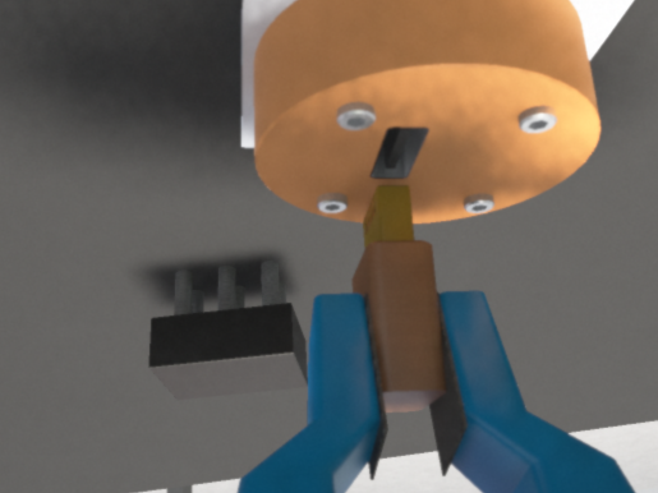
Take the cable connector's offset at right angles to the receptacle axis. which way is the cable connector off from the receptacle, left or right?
left
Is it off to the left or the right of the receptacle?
left
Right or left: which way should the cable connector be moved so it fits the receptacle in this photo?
right
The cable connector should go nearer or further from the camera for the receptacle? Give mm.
Nearer, 16 mm.
